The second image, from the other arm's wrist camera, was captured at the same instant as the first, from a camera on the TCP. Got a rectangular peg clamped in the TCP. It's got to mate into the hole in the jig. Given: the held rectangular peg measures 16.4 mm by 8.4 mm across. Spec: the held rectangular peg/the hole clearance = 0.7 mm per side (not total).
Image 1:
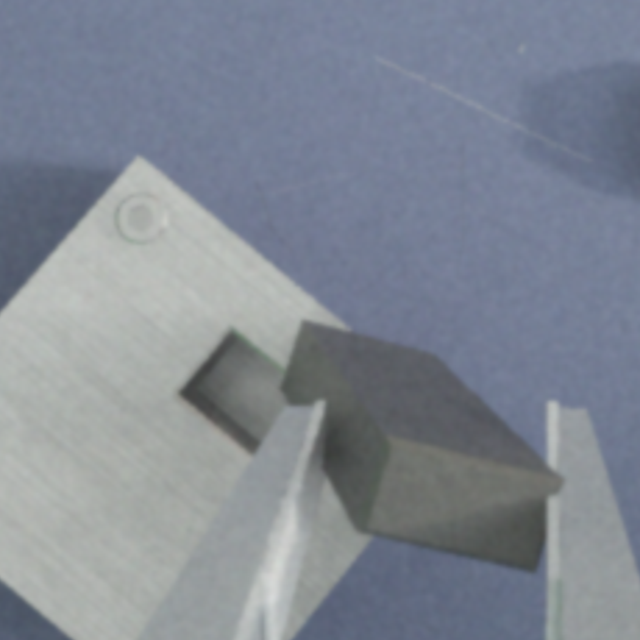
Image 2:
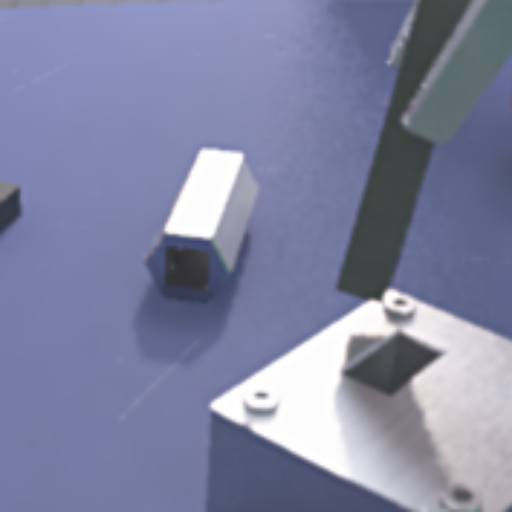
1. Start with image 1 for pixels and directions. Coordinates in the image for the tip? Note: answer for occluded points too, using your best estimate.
(357, 369)
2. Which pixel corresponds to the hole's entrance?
(259, 408)
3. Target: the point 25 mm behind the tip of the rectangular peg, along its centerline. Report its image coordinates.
(396, 420)
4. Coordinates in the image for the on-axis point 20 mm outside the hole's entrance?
(246, 417)
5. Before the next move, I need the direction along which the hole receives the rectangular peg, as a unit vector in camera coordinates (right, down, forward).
[-0.10, 0.15, 0.98]
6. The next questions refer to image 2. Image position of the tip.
(364, 286)
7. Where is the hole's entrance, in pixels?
(394, 361)
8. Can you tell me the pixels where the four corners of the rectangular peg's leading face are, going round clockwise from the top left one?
(351, 269), (389, 281), (378, 304), (338, 291)
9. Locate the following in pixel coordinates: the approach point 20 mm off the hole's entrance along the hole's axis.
(409, 256)
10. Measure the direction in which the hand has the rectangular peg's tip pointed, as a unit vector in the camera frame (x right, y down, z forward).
[-0.25, 0.92, 0.30]
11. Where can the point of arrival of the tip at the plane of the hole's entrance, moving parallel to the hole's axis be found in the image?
(360, 324)
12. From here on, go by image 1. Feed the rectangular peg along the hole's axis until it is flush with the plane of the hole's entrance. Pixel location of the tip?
(358, 368)
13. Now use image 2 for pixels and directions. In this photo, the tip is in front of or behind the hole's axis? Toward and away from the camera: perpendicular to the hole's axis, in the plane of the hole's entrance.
behind
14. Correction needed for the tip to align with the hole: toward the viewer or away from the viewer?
toward
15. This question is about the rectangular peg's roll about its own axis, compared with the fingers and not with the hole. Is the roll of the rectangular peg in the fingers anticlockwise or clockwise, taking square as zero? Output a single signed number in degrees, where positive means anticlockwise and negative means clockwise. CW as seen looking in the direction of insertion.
-17
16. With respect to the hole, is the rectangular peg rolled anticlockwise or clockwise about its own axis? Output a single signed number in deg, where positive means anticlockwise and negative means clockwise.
+23
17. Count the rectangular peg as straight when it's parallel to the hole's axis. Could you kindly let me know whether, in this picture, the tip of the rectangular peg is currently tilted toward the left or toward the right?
The tip is tilted toward the left.
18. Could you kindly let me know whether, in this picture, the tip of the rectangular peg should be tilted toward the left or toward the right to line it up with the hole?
The tip should be tilted toward the right.
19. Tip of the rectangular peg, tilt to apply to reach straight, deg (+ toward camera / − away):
-12°
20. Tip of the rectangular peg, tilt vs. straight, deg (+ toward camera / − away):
12°
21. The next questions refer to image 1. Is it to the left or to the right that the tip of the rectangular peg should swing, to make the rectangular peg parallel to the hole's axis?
right
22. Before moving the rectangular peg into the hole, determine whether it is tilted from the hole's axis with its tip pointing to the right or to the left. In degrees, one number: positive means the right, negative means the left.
-10
